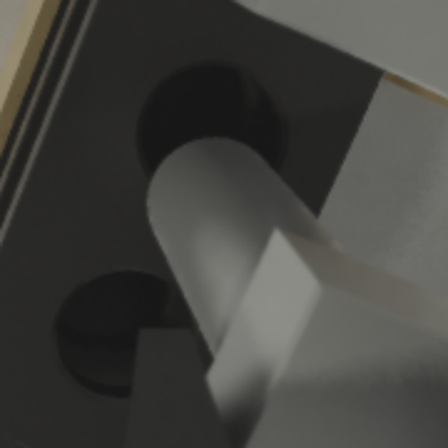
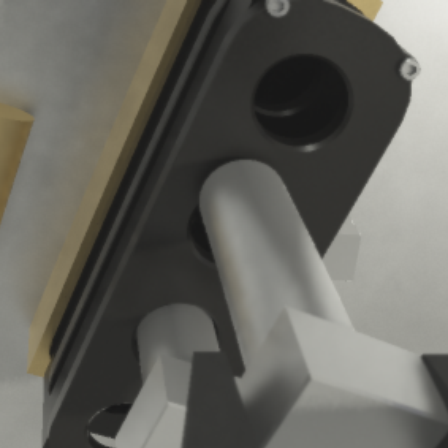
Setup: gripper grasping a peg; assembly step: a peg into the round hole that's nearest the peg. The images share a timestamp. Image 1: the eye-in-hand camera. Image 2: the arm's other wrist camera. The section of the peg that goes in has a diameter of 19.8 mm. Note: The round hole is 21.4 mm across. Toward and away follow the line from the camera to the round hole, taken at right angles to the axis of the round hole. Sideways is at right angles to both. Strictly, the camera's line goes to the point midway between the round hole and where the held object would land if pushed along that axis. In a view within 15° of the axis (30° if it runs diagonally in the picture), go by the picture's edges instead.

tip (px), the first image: [213, 202]
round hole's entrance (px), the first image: [213, 136]
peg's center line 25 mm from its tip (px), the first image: [248, 254]
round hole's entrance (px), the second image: [236, 230]
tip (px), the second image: [242, 199]
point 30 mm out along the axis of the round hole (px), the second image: [260, 300]
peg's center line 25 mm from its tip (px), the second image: [264, 255]
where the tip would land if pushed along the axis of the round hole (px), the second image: [240, 194]
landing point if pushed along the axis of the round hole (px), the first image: [209, 197]
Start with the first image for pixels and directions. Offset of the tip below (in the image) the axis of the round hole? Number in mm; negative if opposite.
+9
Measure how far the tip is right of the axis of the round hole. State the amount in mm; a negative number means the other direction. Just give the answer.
0
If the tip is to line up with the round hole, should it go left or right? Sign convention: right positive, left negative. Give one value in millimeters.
0
